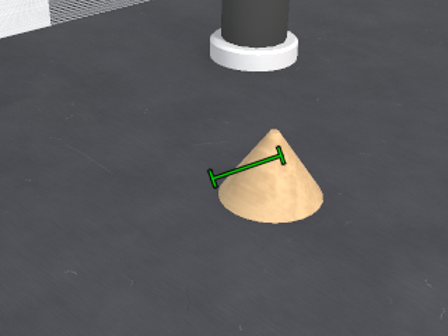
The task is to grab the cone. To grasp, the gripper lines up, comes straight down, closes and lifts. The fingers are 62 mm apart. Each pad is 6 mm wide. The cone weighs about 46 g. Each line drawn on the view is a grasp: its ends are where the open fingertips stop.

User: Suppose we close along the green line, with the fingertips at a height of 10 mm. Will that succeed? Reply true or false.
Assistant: false
